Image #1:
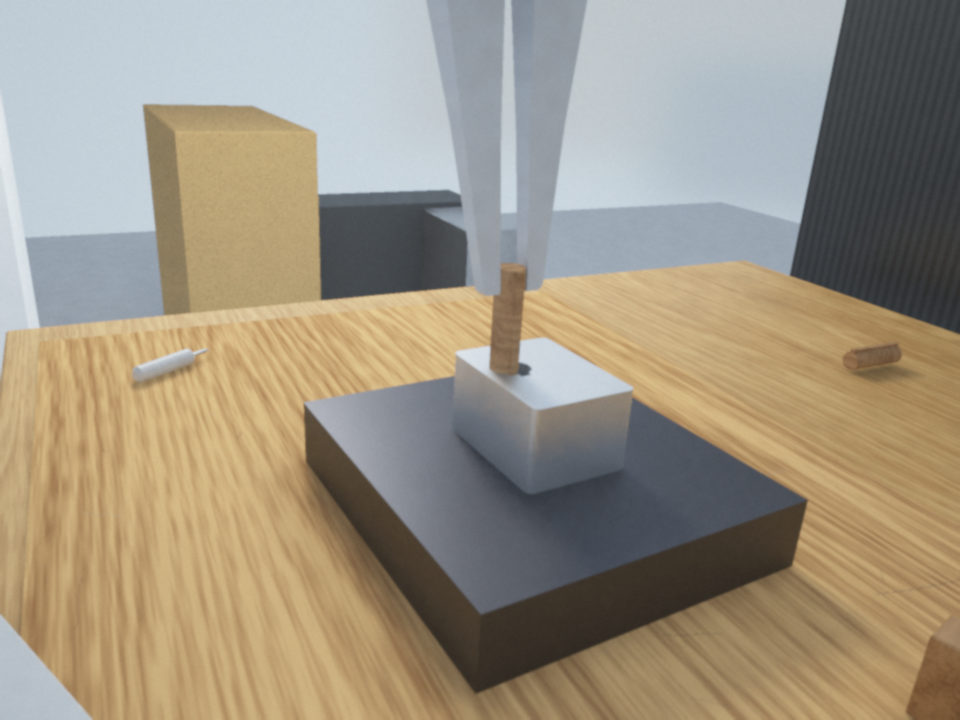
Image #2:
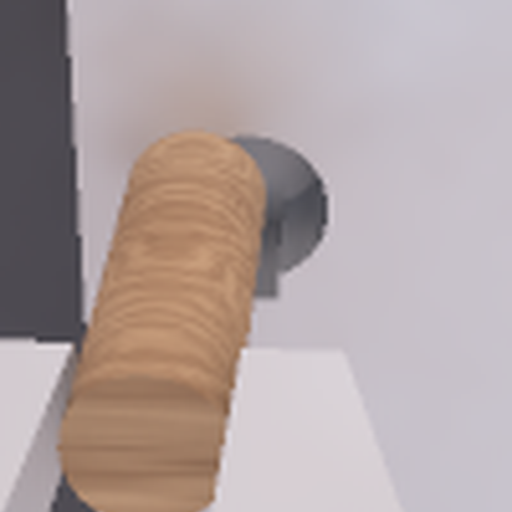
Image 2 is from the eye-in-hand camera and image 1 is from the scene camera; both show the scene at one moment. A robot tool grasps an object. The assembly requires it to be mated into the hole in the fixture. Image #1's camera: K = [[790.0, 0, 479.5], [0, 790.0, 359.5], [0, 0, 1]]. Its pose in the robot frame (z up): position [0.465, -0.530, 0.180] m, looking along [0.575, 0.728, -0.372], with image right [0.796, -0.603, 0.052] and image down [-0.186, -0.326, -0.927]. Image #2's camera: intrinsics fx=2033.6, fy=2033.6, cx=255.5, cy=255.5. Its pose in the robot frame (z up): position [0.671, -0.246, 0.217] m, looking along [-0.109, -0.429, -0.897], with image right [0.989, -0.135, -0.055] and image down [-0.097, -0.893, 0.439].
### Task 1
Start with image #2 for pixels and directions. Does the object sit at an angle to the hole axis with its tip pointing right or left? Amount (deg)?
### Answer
0°
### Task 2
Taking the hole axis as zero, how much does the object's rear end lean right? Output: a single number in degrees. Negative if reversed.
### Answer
0
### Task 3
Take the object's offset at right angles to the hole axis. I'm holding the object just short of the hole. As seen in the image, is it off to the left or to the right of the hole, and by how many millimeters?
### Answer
To the left, 4.5 mm
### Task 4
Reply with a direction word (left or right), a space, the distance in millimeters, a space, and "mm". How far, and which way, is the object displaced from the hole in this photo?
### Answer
left 4.5 mm
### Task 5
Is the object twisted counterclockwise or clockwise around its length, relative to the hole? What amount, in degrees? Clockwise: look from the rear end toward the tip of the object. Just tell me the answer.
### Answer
clockwise, 1°
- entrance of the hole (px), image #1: (514, 367)
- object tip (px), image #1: (503, 368)
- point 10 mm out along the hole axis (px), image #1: (516, 343)
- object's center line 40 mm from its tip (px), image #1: (510, 268)
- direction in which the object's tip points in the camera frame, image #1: [-0.05, 0.93, 0.37]
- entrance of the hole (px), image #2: (249, 209)
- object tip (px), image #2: (196, 195)
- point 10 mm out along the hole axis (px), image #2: (241, 262)
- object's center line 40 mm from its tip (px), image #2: (146, 448)
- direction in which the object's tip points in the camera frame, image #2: [0.06, -0.44, 0.90]
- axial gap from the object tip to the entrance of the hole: 0.2 mm
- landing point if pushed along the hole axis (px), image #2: (196, 194)
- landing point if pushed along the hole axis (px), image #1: (503, 368)
